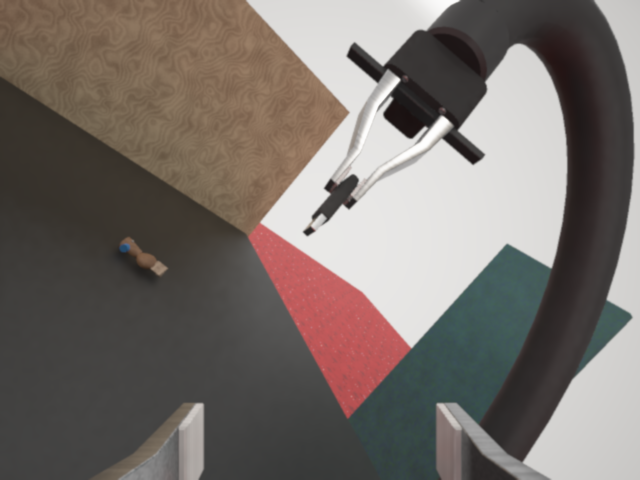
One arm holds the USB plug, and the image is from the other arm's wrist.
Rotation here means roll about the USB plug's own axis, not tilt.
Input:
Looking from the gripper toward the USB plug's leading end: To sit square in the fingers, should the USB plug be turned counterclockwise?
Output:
No
